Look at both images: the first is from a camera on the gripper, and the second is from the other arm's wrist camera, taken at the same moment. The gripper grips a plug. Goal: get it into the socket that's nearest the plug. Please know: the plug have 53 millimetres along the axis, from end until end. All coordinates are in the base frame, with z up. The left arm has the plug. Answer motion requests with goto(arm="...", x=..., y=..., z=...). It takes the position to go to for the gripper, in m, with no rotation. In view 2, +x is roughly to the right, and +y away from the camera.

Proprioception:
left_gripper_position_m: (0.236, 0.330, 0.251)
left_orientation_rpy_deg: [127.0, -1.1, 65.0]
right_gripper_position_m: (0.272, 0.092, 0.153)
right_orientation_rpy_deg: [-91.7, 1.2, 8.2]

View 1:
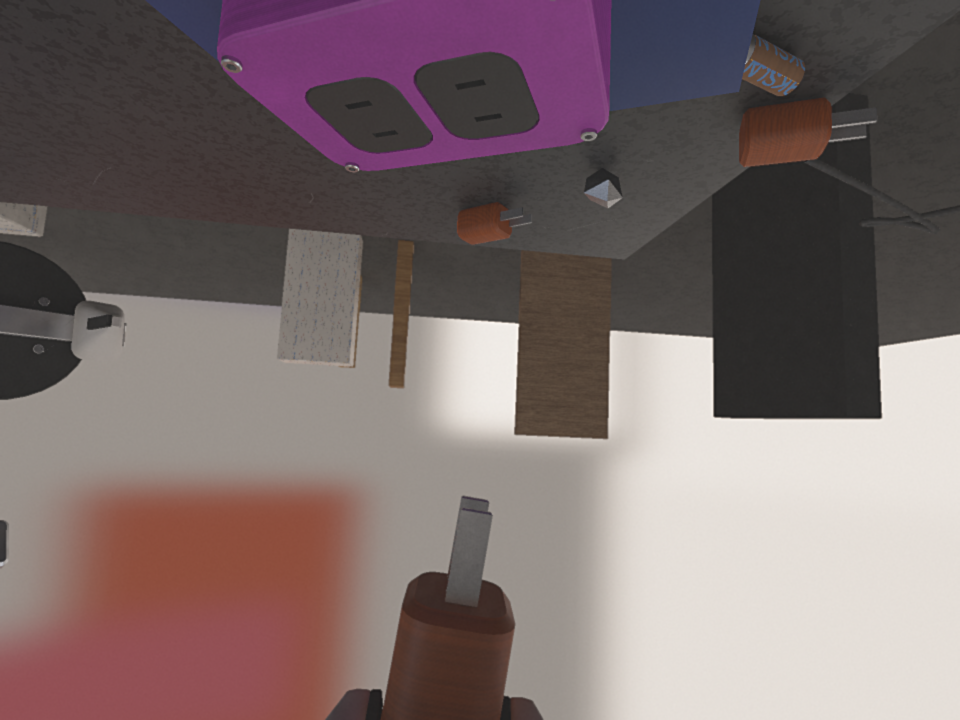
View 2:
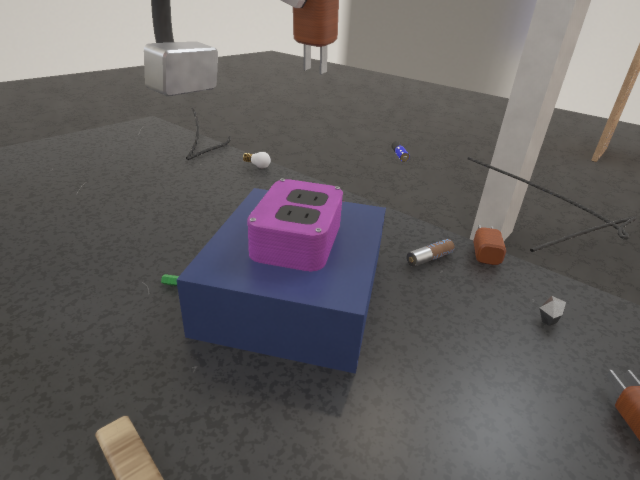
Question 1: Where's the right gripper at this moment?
(0.272, 0.092, 0.153)
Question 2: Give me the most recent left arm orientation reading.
[127.0, -1.1, 65.0]
